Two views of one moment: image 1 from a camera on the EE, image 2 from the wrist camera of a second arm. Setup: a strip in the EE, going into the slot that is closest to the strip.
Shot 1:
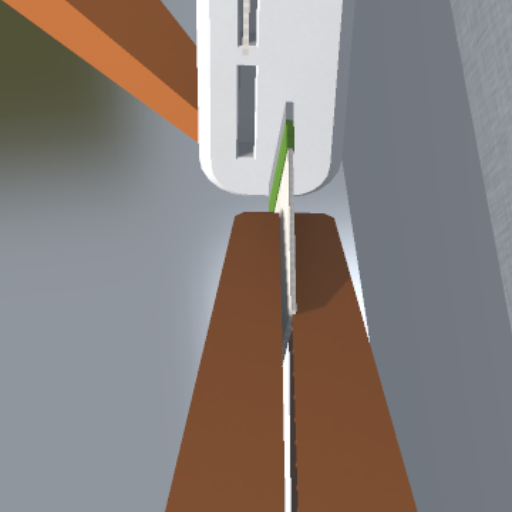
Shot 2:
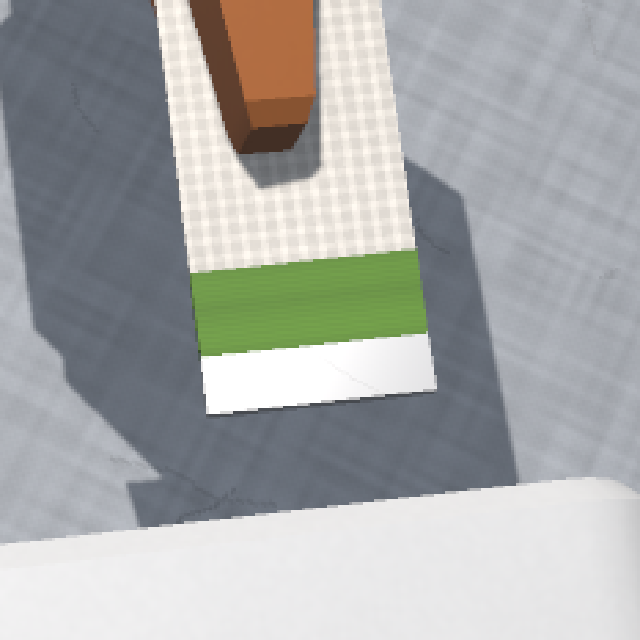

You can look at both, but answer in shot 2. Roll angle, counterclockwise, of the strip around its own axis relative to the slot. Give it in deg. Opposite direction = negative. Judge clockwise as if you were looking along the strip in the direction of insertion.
-7
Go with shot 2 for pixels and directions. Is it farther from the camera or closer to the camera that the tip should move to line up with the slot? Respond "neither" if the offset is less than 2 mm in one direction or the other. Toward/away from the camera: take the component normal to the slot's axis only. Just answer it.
closer
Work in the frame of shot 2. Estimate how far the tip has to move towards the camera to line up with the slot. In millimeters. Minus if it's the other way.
4.3
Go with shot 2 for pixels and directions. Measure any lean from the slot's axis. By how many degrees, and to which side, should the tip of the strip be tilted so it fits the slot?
2° to the right
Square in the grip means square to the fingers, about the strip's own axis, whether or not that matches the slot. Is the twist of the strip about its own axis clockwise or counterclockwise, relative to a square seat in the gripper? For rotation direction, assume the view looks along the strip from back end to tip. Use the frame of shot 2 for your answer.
clockwise
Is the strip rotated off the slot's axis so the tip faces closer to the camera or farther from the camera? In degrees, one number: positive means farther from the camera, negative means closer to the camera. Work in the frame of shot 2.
-1
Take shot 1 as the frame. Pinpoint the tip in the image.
[280, 144]
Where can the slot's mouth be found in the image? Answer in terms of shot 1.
[246, 113]
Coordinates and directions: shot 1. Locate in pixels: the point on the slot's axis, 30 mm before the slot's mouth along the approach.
[243, 251]
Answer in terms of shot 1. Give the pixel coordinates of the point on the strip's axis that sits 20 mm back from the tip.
[281, 243]
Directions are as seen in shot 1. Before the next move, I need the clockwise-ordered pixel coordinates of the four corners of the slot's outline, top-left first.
[239, 66], [255, 67], [253, 158], [238, 158]
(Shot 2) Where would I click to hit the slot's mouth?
[387, 517]
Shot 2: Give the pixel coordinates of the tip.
[321, 404]
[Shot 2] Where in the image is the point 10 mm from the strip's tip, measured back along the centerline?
[302, 263]
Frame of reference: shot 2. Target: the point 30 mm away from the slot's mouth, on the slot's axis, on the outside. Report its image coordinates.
[312, 85]
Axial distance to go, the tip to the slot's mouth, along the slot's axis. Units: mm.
9.4 mm
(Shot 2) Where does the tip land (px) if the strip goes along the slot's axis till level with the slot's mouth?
[344, 538]
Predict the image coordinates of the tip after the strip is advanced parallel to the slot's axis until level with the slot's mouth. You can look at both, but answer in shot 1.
[280, 106]
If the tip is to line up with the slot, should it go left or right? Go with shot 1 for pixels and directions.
left
